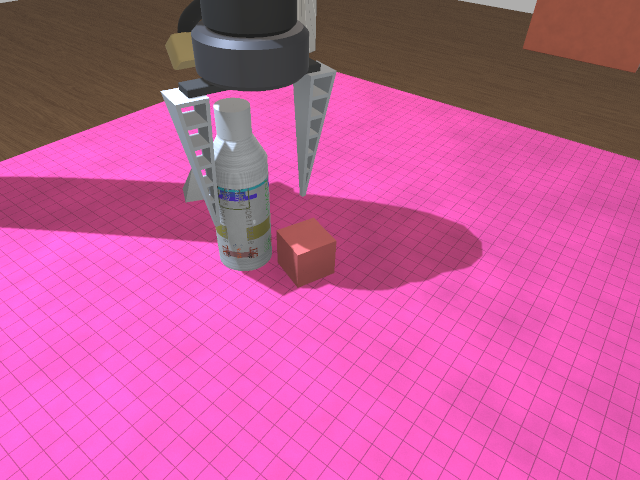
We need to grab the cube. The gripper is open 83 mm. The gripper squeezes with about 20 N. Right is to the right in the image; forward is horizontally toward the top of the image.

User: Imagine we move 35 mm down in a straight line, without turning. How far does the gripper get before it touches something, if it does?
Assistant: About 21 mm
